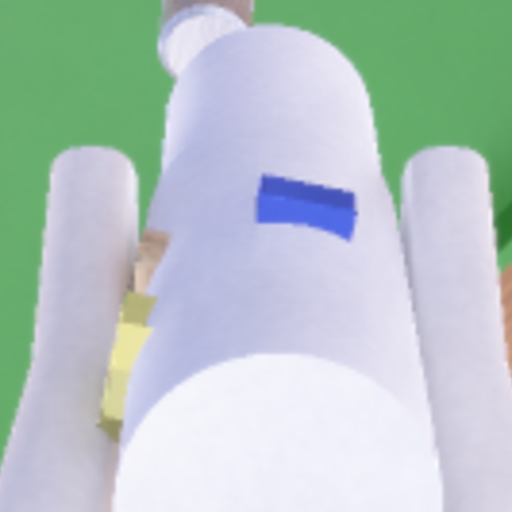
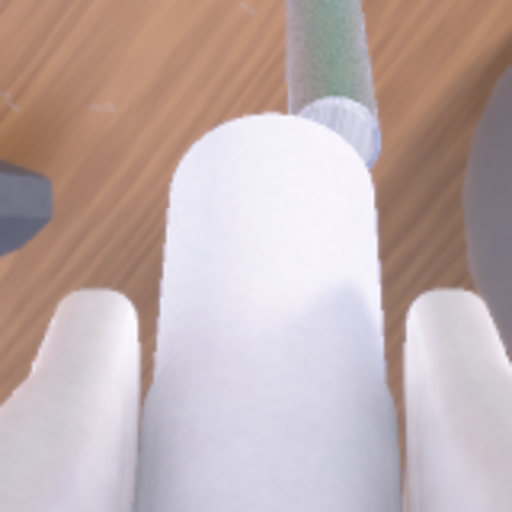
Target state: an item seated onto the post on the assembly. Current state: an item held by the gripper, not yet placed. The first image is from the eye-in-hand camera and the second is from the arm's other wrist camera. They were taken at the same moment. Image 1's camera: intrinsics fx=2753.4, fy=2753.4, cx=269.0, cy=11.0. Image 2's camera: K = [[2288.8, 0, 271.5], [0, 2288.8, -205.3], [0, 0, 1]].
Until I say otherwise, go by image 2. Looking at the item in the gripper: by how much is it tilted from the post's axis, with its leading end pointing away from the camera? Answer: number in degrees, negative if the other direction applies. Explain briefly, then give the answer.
Leading end at (272, 200)
20 mm back along its center line: (269, 385)
If it were straight, that would be at (272, 318)
The difference has a component of 70.7 px away from the camera
At about 16.09 px/mm, that's 70.7 / 16.09 = 4.4 mm
Its tail end leans asin(4.4 / 20) = 13° that way, so its leading end points toward the camera
=> -13

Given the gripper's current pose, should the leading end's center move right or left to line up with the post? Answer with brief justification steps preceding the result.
Leading end at (272, 200), post at (334, 143)
Gap along the axis ≈ 11.2 mm
Pushed straight on, it lands at (272, 147)
Its miss has a component of 63.0 px left
Scale that way ≈ 13.91 px/mm
Offset = 63.0 / 13.91 = 4.5 mm
=> right

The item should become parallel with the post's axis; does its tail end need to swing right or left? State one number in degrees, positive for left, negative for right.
-1

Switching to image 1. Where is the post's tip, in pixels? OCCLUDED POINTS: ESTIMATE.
(205, 51)

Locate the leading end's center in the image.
(269, 123)

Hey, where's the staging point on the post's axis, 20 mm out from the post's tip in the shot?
(198, 193)

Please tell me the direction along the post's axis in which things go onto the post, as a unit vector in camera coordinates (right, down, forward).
[0.00, -0.44, 0.90]

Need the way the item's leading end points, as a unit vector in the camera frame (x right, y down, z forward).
[-0.01, -0.23, 0.97]

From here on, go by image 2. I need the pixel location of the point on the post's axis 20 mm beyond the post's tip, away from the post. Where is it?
(343, 244)

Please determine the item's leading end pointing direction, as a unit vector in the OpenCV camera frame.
[0.01, -0.38, 0.92]

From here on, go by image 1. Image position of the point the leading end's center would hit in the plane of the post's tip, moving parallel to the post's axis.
(269, 47)
